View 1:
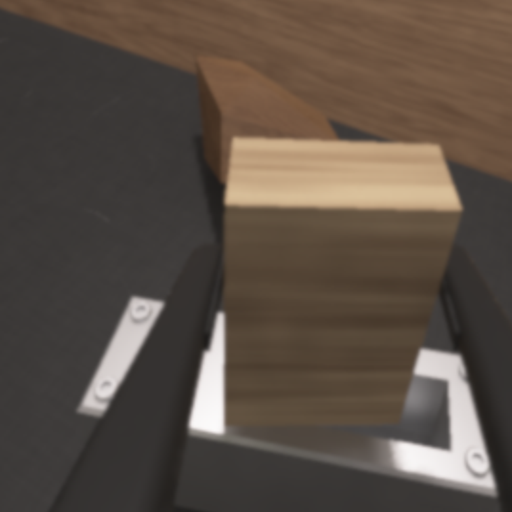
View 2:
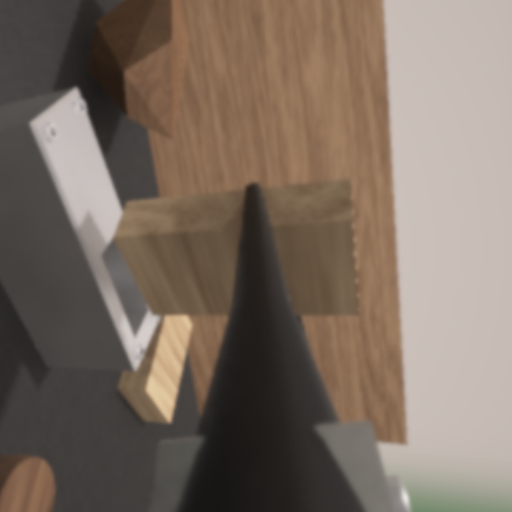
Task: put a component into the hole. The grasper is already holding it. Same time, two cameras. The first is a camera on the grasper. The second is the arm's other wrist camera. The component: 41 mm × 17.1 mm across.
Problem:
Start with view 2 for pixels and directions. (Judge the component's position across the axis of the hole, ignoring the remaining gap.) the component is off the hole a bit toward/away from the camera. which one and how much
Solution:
toward, 14.9 mm

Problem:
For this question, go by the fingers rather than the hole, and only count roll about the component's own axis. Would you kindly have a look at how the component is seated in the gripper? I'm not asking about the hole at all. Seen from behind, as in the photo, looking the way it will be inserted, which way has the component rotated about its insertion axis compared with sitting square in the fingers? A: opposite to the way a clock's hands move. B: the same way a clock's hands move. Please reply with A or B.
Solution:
A

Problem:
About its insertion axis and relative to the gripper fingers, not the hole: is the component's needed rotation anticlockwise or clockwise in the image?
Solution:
clockwise

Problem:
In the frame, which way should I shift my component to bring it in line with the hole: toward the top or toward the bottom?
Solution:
bottom

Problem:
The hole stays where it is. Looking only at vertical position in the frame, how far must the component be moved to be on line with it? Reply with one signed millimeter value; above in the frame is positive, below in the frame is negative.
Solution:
-8.8 mm

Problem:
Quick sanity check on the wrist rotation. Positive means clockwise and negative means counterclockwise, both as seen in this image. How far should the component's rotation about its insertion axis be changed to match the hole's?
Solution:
11°

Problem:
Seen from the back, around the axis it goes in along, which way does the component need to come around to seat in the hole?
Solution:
Clockwise

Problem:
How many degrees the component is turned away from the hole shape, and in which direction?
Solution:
11° counterclockwise

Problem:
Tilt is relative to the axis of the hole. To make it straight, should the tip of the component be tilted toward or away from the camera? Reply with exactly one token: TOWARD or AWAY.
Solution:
AWAY
